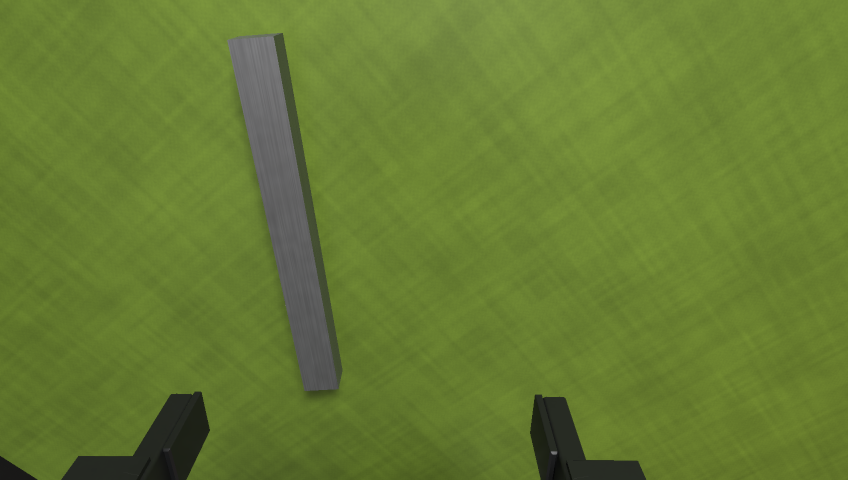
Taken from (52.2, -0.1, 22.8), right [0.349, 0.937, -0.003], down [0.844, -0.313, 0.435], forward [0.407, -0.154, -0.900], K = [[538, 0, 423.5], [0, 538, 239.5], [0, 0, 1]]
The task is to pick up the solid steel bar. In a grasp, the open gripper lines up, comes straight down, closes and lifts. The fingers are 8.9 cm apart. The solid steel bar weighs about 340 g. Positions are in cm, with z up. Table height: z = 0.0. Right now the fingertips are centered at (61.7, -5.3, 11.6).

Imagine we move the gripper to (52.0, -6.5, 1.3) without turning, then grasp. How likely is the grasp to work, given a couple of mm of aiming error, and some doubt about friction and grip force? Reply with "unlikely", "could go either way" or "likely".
could go either way

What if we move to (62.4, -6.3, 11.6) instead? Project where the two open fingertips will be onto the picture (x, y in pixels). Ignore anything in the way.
(187, 439) and (502, 442)

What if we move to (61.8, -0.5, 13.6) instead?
(359, 423) and (750, 427)

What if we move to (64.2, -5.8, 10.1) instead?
(248, 437) and (527, 439)

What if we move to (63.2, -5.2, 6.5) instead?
(278, 340) and (519, 342)

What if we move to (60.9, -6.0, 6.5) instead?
(229, 296) and (481, 298)

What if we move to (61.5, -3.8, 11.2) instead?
(256, 383) and (581, 385)
